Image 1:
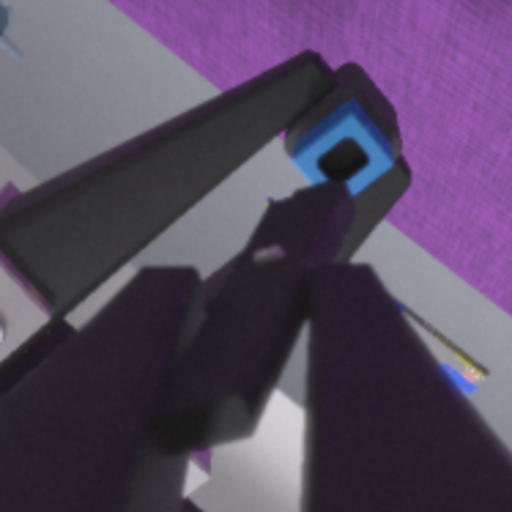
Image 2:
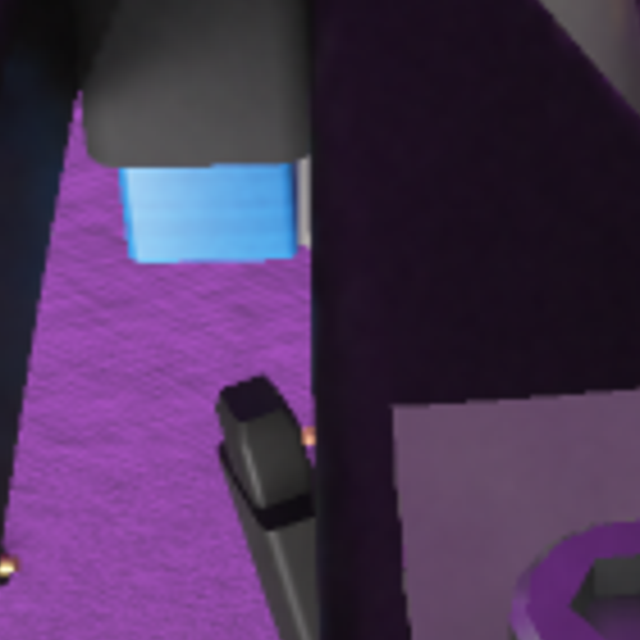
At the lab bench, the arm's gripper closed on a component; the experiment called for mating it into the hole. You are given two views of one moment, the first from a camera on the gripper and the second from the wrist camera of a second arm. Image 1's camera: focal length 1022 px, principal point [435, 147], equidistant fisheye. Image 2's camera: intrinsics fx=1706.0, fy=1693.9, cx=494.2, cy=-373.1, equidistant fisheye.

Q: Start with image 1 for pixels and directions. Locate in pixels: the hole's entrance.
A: [343, 161]
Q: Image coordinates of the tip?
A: [318, 197]
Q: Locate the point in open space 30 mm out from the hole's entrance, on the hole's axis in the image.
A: [343, 252]
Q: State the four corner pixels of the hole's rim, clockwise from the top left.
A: [313, 162], [350, 134], [372, 161], [336, 188]
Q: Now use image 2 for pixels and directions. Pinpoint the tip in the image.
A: [252, 398]
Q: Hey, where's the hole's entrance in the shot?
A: [218, 214]
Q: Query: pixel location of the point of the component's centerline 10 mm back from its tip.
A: [288, 527]
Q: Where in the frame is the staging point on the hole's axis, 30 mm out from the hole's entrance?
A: [261, 598]
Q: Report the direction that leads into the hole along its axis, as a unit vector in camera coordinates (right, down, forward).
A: [-0.01, -0.98, -0.21]
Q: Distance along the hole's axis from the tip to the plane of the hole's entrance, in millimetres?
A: 10.9 mm
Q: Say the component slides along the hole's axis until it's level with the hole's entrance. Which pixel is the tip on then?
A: [236, 241]
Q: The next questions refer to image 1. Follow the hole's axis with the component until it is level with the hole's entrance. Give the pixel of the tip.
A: [320, 168]
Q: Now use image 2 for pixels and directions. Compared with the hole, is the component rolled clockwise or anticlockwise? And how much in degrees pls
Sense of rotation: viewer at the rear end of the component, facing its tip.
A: 20 deg clockwise
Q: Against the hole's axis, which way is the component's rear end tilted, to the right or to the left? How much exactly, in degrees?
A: 8 deg right
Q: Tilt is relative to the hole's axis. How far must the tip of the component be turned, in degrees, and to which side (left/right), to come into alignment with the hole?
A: 8 degrees, right
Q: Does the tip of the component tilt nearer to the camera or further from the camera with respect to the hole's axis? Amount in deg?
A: 3 deg further
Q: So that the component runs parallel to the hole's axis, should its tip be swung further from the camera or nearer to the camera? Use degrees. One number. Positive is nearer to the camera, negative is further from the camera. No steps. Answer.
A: 3
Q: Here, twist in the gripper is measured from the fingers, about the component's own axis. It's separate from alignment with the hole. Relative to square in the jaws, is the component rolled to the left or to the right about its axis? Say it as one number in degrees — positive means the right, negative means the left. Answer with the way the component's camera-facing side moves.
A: -18
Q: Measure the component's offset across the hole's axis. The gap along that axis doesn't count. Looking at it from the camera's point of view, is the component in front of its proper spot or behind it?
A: front
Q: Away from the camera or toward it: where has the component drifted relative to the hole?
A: Toward it
